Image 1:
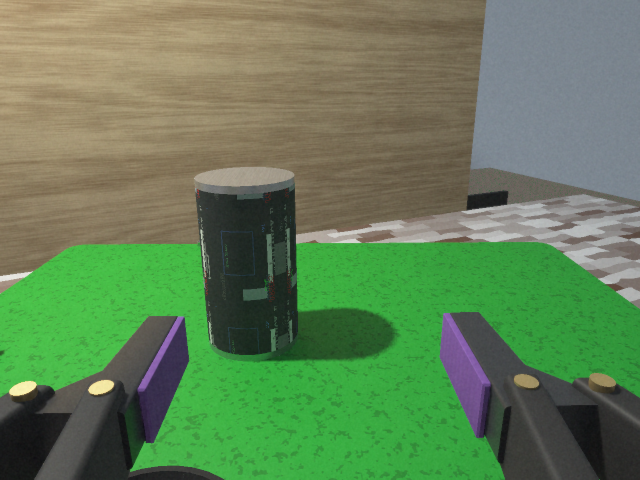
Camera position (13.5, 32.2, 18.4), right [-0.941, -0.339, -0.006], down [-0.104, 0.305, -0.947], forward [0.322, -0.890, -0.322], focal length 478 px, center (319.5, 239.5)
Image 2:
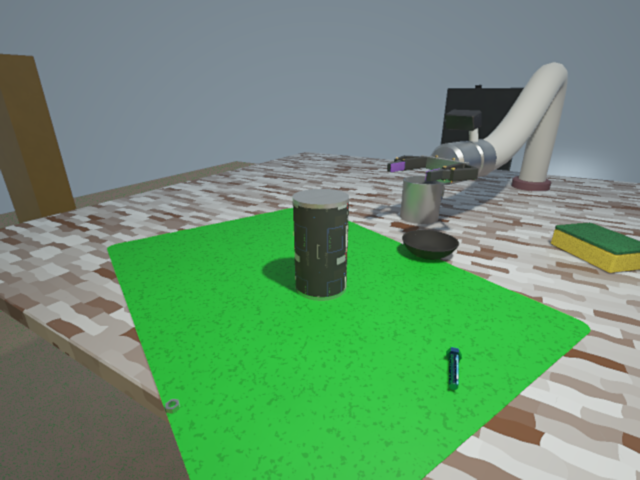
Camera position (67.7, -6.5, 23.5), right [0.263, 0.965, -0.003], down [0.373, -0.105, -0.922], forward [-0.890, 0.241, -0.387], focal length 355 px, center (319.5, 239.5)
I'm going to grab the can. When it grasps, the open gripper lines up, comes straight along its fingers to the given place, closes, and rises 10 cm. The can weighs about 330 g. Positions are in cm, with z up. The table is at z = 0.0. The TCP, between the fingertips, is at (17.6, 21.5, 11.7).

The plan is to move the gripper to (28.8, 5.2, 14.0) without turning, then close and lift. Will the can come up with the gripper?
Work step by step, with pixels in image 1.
Open fingertips: (183, 150) and (292, 149)
Their height above the table: 14.0 cm
Way in: clear.
Between the pads: nothing. They close 1.1 cm to the side of it.
Answer: No.
